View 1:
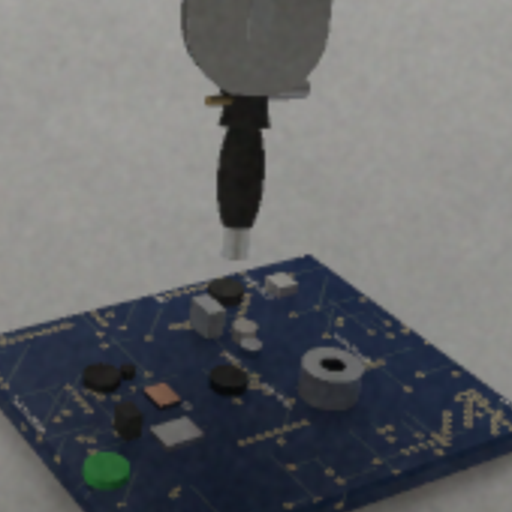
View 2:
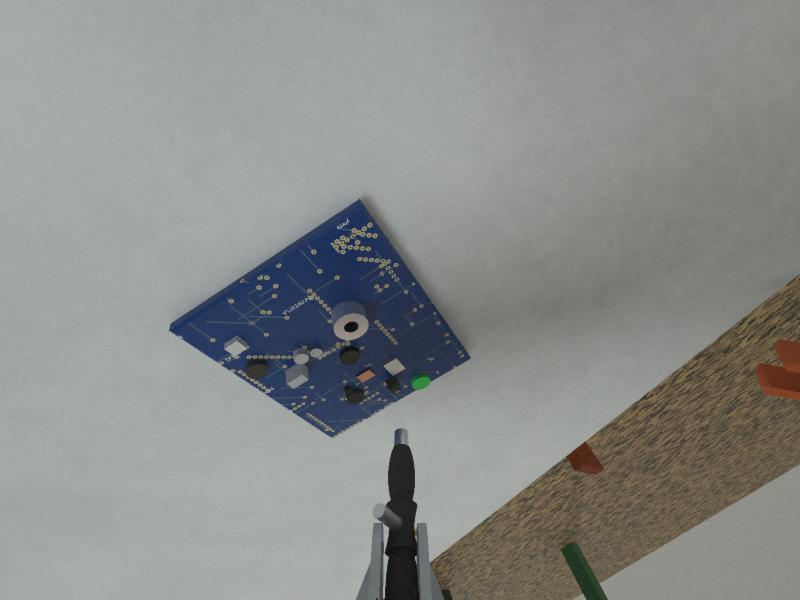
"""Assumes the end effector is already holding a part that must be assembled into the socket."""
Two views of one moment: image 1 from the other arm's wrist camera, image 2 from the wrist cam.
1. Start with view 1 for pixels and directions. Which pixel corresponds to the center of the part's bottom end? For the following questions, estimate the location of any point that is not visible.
(235, 257)

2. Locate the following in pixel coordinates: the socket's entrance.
(332, 364)

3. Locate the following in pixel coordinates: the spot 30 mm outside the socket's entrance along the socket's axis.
(358, 225)

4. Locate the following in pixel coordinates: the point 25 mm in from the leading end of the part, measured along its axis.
(245, 111)

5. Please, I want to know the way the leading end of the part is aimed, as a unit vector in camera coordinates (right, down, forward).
[-0.03, 0.96, 0.27]

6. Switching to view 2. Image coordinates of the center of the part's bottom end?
(401, 432)

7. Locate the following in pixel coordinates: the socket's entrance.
(351, 327)

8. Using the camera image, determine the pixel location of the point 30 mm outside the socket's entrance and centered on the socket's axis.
(370, 400)

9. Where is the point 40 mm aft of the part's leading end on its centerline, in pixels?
(401, 578)

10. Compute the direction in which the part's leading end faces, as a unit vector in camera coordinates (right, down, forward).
[0.00, -0.65, 0.76]

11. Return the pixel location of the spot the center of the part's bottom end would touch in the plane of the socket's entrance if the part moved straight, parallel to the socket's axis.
(381, 367)

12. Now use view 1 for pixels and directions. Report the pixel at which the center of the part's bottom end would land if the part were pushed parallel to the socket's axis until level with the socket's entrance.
(218, 388)

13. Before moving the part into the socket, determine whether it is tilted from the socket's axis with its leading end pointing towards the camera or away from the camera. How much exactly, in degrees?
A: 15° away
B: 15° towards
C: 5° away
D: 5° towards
B

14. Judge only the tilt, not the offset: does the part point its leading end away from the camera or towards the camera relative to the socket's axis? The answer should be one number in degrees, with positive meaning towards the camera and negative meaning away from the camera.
+15

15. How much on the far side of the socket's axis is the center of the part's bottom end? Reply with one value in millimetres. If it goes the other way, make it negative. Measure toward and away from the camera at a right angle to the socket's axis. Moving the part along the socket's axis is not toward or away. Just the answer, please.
-13.9

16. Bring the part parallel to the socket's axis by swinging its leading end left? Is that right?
Yes

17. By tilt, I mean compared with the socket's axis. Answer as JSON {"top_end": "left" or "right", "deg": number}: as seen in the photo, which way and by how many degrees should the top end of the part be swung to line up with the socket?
{"top_end": "right", "deg": 4}

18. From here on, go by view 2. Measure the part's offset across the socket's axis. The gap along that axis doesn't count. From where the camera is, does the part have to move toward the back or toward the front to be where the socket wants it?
front

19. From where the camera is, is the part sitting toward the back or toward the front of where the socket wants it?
back
